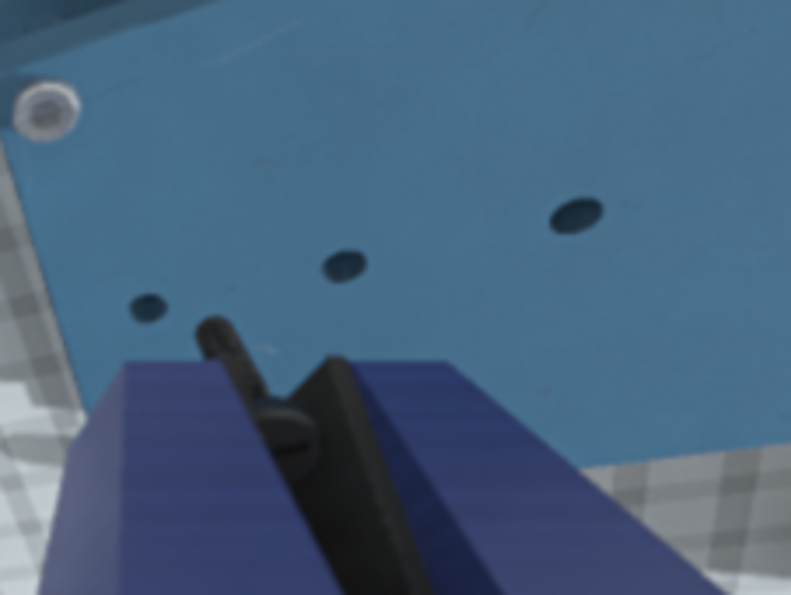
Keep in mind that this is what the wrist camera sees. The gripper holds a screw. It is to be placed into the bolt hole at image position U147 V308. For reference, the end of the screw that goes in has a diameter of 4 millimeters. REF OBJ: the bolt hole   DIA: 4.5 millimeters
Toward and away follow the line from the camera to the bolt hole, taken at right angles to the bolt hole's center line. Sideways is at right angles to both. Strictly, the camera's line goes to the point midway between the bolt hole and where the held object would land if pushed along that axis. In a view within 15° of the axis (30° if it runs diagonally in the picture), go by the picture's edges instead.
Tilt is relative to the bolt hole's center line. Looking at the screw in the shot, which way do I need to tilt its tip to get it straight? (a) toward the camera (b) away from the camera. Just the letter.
a

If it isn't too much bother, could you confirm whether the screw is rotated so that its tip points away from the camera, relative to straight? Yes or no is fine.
Yes

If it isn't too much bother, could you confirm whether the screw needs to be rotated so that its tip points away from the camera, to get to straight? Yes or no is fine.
No

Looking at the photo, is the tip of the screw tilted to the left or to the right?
To the left.

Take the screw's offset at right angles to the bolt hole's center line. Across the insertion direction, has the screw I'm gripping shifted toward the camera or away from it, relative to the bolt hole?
It has shifted toward the camera.

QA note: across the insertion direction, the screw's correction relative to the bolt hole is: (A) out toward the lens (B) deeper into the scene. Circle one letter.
B

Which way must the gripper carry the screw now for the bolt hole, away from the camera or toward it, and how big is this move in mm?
Away from the camera, 4.0 mm.

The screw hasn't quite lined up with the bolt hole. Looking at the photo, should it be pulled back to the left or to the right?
It should be pulled back to the left.

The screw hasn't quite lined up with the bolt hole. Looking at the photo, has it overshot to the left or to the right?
It has overshot to the right.
